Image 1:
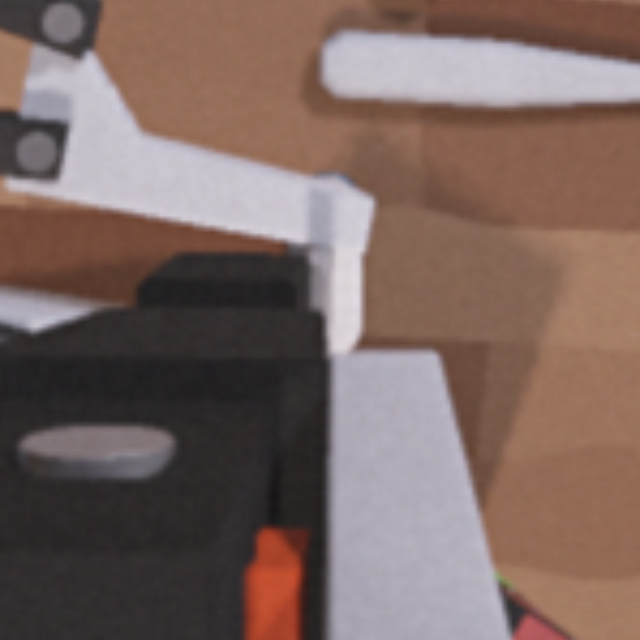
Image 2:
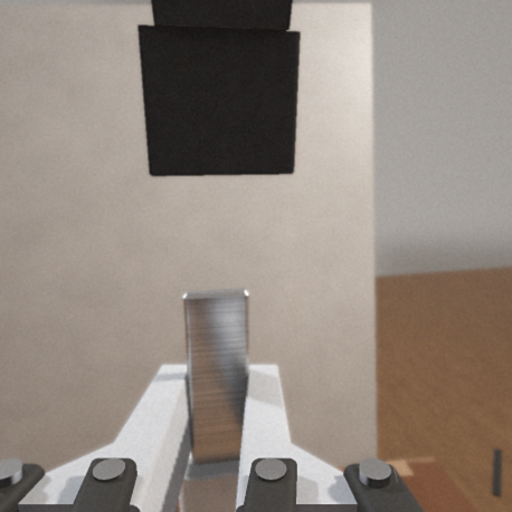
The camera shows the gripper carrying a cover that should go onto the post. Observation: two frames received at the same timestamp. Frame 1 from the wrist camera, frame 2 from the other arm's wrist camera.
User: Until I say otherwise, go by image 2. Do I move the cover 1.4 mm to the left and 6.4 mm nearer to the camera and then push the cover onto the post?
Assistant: No. That move goes the wrong way. Tilt the cover's tail end 2 degrees further from the camera, pivoting on its leading end. Move the cover 1.4 mm to the left and 6.4 mm further from the camera. Then guide it straight on.

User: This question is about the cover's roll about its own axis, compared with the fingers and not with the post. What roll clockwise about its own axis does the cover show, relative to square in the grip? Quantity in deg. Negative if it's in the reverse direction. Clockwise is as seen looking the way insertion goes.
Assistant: 0

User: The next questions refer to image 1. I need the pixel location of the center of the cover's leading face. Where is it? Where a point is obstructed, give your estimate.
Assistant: (240, 380)

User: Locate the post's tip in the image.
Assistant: (317, 329)

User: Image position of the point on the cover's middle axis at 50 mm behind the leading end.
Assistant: (165, 514)

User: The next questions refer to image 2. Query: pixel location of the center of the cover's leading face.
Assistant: (220, 168)

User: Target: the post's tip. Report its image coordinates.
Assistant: (216, 290)

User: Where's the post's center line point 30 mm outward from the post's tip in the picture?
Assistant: (212, 138)

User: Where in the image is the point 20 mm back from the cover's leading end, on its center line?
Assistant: (218, 38)

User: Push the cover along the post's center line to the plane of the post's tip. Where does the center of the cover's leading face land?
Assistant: (223, 304)

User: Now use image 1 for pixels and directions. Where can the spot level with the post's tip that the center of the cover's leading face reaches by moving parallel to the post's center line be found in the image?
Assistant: (255, 338)

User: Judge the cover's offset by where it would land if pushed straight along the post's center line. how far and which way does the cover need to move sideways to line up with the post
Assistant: 6.5 mm right

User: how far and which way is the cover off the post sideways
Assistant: 6.5 mm left
